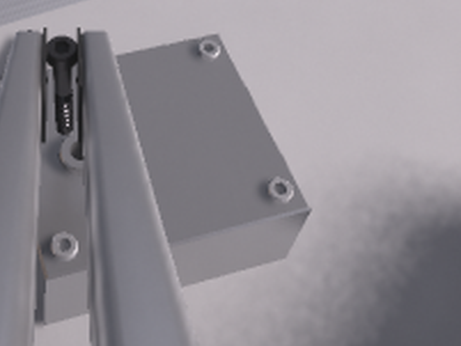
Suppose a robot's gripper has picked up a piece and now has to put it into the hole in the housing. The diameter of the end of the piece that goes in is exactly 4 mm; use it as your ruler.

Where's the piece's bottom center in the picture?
[64, 127]
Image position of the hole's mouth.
[81, 150]
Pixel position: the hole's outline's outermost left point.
[69, 149]
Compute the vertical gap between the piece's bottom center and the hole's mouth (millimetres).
9 mm
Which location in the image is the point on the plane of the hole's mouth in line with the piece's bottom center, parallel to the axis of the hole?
[63, 150]
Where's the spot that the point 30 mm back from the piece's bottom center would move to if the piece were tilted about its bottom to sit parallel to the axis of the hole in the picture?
[69, 43]
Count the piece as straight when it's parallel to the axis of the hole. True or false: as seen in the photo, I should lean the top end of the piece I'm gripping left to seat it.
False
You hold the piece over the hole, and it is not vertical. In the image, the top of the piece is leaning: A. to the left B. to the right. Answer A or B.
A
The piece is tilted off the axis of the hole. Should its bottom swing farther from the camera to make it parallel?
no
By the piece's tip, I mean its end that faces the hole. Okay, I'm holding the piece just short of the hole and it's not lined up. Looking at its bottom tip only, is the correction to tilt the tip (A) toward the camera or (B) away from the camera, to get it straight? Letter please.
A
